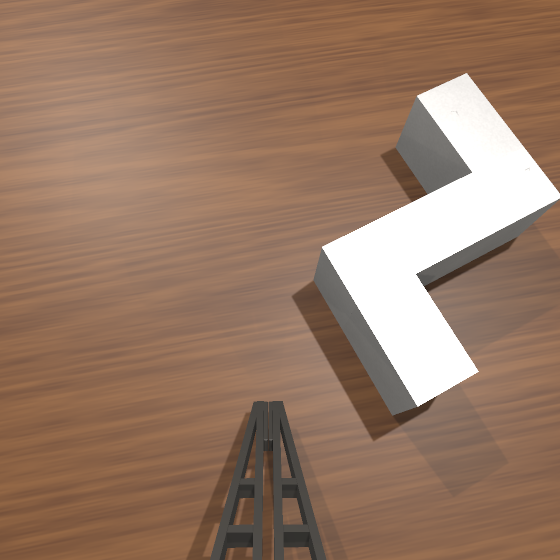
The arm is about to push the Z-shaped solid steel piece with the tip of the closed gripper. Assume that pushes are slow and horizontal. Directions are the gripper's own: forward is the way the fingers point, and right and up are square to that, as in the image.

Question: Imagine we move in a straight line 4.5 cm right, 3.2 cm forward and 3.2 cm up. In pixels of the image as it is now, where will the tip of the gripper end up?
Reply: [409, 262]

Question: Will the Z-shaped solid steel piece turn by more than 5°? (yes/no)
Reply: no
